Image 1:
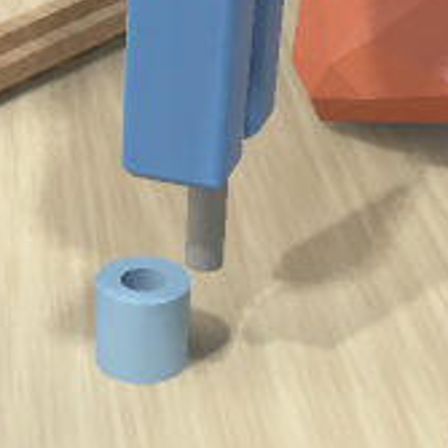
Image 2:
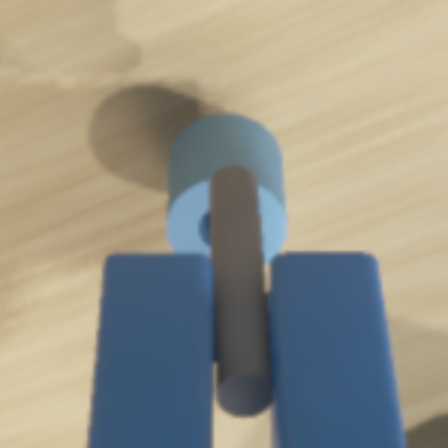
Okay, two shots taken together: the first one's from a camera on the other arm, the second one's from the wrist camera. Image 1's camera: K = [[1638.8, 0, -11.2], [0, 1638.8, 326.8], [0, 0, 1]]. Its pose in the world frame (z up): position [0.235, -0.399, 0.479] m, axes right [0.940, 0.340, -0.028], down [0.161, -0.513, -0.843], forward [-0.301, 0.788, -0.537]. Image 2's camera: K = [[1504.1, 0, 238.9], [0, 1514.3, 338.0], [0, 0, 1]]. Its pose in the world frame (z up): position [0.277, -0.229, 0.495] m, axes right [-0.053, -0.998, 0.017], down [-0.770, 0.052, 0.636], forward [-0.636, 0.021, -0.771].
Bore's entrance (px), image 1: x=143, y=279
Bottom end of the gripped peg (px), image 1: x=204, y=262
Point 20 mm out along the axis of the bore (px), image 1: x=146, y=137
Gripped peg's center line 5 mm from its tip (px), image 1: x=205, y=227
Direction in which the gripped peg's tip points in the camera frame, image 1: [0.02, 0.83, 0.55]
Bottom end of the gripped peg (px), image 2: x=233, y=186
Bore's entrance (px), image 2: x=227, y=228
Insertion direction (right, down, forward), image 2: [-0.02, -0.64, 0.77]
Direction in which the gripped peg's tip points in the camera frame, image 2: [-0.03, -0.63, 0.78]
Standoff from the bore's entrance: 4.5 mm
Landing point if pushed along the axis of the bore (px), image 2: x=233, y=160
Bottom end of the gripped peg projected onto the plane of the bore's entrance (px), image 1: x=202, y=293
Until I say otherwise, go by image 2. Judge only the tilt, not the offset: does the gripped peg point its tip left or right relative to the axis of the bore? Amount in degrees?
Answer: 1 degree left
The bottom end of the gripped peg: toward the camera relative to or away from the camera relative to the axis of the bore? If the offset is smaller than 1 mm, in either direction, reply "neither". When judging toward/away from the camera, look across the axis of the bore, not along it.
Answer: Toward
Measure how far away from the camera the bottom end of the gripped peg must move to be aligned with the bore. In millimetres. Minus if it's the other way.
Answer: +8.0
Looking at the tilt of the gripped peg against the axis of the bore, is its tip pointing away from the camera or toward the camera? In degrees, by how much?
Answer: 1 degree away
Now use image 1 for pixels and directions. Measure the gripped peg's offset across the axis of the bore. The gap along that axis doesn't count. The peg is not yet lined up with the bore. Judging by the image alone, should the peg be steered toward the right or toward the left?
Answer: Toward the left
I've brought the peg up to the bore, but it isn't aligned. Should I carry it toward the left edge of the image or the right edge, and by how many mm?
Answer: The left edge, 7.5 mm
